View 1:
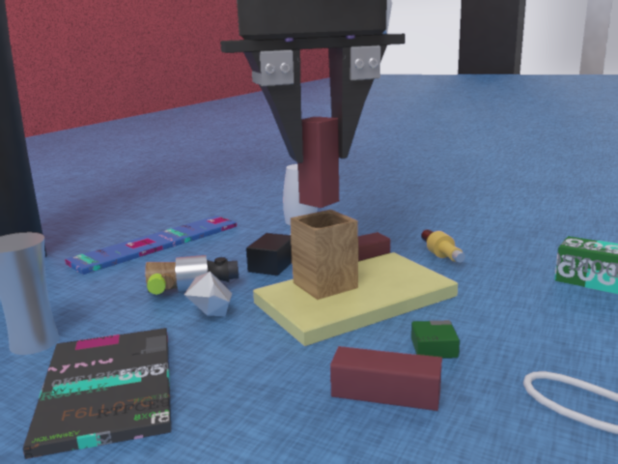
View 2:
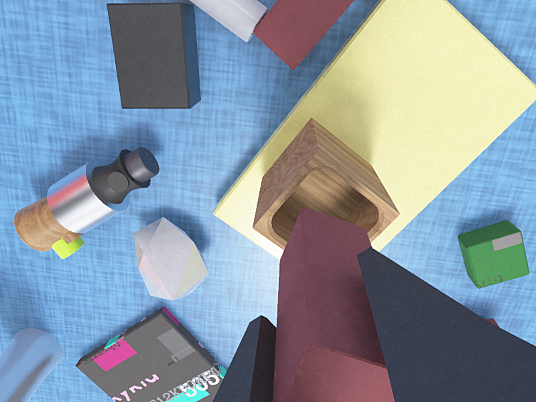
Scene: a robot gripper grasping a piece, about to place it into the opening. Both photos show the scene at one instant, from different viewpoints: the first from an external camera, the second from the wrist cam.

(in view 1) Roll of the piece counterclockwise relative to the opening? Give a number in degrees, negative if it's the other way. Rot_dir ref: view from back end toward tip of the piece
+18
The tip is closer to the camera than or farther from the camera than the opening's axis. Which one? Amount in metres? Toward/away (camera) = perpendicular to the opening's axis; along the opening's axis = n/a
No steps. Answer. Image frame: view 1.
closer, 0.0015 m
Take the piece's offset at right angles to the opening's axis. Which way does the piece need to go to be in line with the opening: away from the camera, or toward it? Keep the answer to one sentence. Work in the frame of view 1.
It needs to go away from the camera.
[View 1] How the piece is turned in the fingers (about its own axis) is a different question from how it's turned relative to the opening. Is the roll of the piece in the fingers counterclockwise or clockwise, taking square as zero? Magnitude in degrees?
counterclockwise, 32°
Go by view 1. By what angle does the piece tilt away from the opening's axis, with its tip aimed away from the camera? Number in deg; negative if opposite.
0
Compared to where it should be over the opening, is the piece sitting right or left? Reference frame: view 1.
left
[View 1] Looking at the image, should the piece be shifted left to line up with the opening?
No
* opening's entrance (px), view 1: (323, 219)
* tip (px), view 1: (319, 202)
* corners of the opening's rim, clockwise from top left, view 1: (295, 217), (329, 210), (352, 220), (316, 228)
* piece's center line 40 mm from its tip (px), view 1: (317, 135)
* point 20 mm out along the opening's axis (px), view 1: (322, 187)
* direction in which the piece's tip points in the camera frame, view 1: [0.04, 0.94, 0.34]
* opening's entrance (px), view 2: (324, 221)
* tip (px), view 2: (322, 246)
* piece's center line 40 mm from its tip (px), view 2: (337, 359)
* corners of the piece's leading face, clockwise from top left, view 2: (302, 205), (368, 229), (340, 284), (277, 263)
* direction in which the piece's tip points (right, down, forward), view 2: [0.05, -0.39, 0.92]
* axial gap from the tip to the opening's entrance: 0.0111 m
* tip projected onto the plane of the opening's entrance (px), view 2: (319, 228)
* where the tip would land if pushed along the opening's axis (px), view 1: (319, 220)
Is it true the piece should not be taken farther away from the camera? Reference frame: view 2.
Yes
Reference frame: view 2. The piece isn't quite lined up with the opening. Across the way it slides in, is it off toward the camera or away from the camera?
away
